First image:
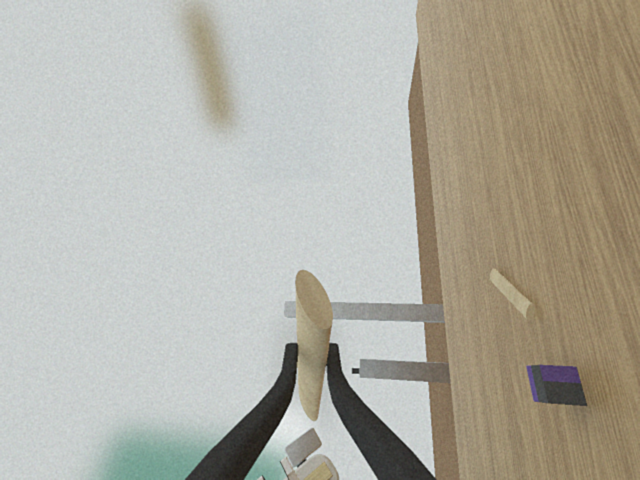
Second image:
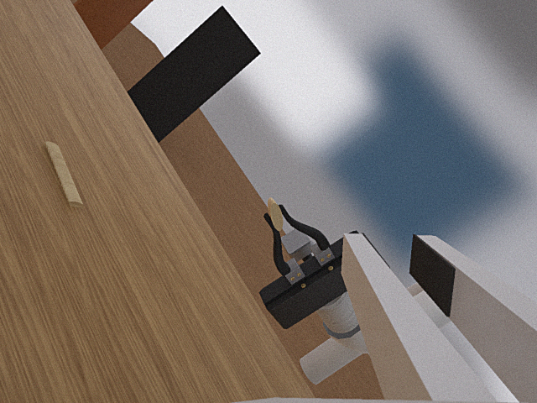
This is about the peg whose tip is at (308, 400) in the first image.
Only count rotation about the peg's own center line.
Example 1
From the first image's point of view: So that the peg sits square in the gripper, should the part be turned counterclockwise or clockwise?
Clockwise

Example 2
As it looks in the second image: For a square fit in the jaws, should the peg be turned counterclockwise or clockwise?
Counterclockwise

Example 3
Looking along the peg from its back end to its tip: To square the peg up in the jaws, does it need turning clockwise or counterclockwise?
Clockwise
